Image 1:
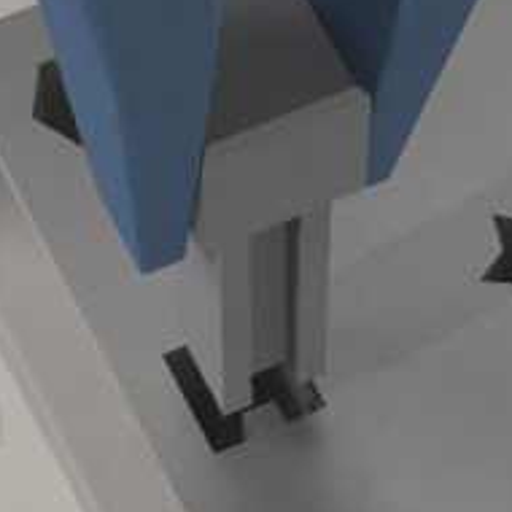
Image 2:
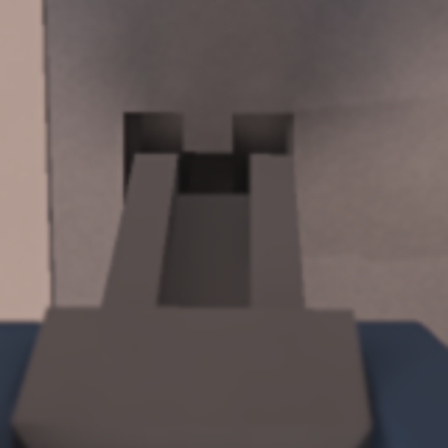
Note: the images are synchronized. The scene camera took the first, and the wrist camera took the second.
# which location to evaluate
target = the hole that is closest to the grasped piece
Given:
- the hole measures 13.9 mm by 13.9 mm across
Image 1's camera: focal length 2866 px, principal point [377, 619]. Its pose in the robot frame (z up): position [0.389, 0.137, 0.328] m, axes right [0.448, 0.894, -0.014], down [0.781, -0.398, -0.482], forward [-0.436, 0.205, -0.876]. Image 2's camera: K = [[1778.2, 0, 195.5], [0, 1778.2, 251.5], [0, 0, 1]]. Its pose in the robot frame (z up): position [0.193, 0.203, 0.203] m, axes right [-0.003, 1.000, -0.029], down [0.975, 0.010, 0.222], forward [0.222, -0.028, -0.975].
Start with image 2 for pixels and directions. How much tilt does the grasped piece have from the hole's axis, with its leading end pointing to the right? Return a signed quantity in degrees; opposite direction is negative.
0
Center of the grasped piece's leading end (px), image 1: [250, 350]
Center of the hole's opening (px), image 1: [244, 380]
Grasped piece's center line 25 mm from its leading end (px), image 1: [249, 231]
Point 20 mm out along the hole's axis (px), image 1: [242, 291]
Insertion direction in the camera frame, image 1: [-0.03, 0.40, 0.92]
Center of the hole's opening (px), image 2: [207, 195]
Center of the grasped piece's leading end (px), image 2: [213, 229]
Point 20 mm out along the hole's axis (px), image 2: [201, 277]
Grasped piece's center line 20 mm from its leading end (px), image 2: [207, 321]
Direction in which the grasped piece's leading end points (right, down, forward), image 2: [0.03, -0.32, 0.95]
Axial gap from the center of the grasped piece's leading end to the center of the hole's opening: 7.4 mm
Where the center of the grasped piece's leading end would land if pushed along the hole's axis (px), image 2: [215, 201]
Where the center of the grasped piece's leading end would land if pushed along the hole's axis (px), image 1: [251, 382]

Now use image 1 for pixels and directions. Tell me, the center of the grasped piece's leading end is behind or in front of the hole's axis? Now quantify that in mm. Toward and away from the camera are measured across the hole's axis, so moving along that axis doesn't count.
0.2 mm in front

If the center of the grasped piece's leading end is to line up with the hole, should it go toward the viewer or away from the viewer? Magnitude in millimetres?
0.2 mm away
